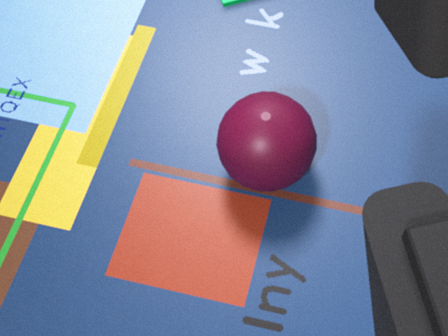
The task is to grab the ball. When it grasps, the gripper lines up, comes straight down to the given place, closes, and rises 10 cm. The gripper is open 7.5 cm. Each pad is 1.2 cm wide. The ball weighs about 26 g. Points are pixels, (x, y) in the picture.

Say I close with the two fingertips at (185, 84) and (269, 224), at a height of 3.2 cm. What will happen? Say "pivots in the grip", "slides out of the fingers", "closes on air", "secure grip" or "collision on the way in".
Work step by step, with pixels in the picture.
Way in: clear.
The fingers overlap it by 0.7 cm from their tips.
They meet a corner or a slope.
That's too steep for friction to hold.
Answer: slides out of the fingers
